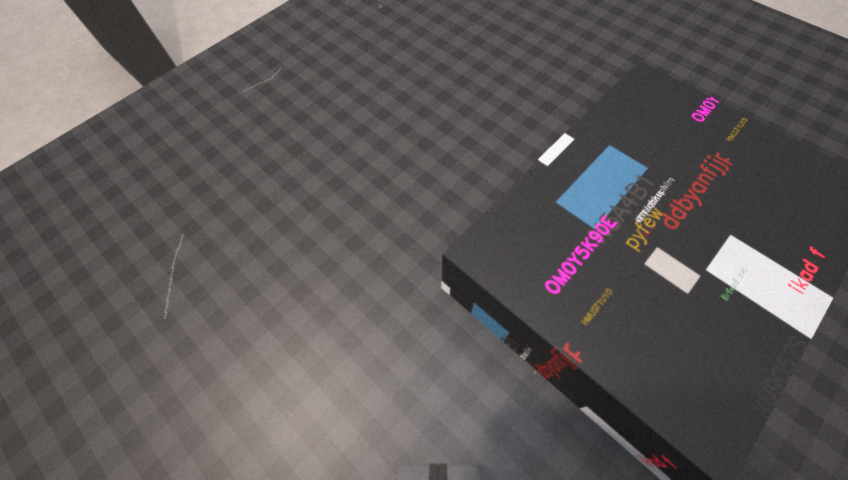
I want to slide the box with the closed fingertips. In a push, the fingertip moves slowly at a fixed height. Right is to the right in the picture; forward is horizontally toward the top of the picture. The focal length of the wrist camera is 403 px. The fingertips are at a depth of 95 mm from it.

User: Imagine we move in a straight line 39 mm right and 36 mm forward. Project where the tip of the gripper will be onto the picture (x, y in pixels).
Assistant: (577, 319)

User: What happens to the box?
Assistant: It slides along with almost no turn.

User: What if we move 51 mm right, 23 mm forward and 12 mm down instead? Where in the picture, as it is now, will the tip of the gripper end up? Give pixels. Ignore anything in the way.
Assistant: (616, 377)

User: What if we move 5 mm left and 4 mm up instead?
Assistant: (417, 471)

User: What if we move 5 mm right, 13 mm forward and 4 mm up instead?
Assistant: (459, 410)
